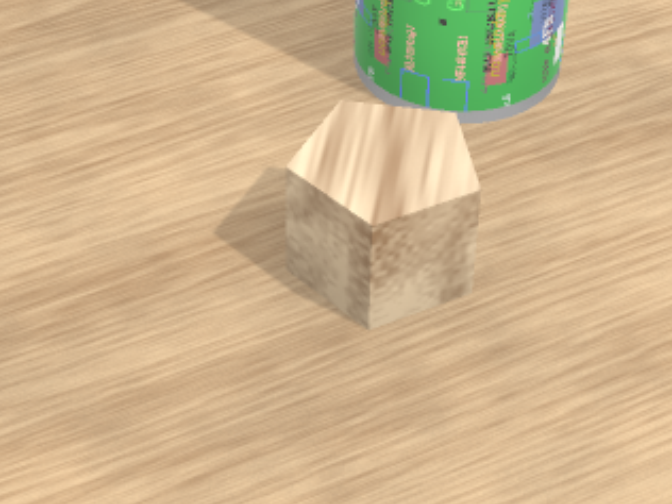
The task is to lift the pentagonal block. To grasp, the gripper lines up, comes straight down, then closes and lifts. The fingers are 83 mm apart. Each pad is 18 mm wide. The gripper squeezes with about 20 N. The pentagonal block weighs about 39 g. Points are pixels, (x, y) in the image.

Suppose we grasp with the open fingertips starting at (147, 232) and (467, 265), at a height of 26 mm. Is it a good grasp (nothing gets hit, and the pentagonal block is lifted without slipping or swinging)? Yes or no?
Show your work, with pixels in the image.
Way in: clear.
The fingers overlap it by 11 mm from their tips.
They only catch its edge, so the first finger pushes it aside.
Answer: No
